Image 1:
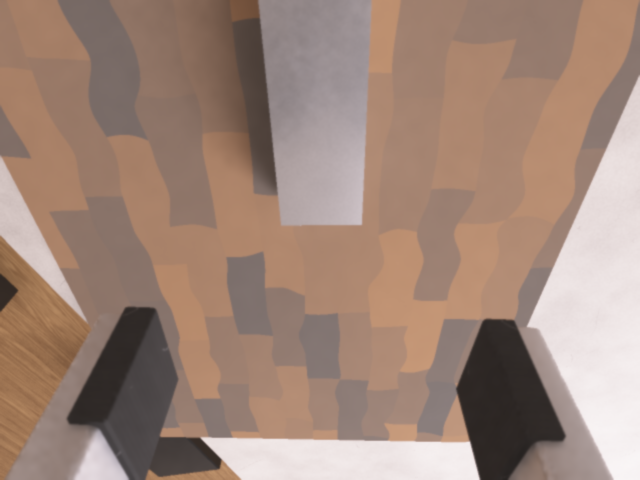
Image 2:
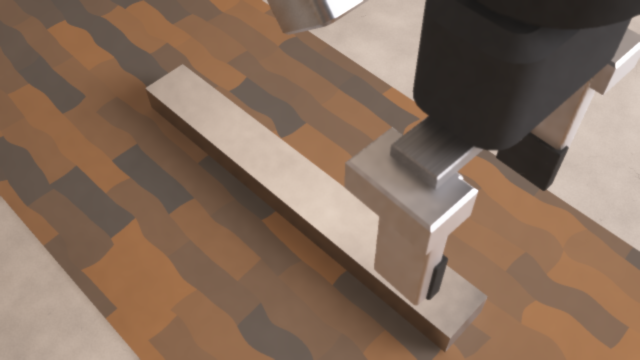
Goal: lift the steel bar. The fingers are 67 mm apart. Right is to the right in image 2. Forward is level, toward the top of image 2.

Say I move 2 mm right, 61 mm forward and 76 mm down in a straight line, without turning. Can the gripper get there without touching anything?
No
